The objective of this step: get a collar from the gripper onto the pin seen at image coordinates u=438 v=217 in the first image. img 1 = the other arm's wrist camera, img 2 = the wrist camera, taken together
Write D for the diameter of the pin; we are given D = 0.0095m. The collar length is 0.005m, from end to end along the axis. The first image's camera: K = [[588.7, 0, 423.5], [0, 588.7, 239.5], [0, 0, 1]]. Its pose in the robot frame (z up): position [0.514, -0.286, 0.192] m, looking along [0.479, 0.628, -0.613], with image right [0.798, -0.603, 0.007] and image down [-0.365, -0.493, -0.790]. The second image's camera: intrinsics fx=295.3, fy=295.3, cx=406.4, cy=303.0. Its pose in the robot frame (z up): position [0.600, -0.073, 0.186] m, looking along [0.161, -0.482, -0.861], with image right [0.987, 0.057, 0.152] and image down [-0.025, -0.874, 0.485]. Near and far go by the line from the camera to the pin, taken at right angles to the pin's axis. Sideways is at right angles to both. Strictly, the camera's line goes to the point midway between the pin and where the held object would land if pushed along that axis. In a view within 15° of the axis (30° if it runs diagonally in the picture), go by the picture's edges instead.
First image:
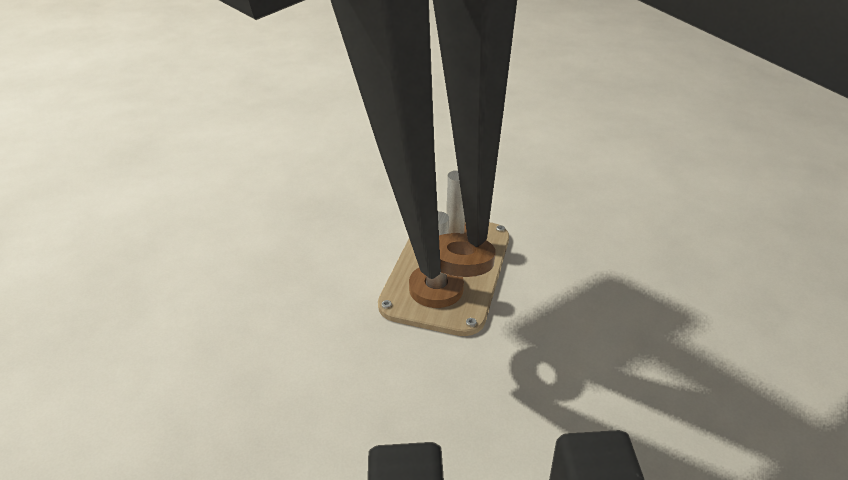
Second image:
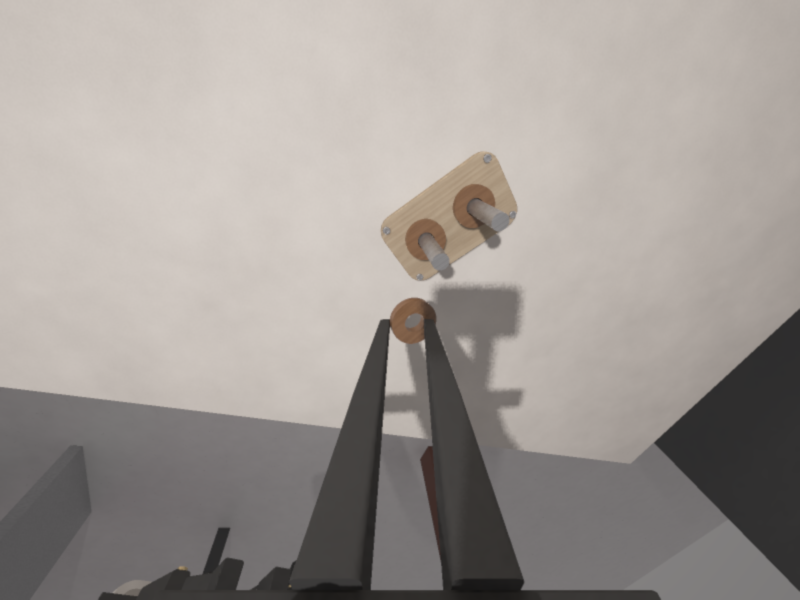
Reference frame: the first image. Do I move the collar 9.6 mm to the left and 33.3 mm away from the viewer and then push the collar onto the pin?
No. Swing the collar's tail end 2° to the left and 11° toward the viewer, pivoting on its leading end. Then make that move, and guide it straight on.
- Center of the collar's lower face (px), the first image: (460, 260)
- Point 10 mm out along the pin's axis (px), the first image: (438, 198)
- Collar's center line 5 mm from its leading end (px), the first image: (461, 248)
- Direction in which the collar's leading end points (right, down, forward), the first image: [-0.06, 0.89, 0.45]
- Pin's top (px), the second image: (440, 262)
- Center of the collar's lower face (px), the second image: (411, 318)
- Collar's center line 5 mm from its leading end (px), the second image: (414, 322)
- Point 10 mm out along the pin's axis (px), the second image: (446, 269)
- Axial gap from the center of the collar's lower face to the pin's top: 4.4 mm
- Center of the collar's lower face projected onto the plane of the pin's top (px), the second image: (410, 314)
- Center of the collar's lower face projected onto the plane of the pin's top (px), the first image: (459, 269)
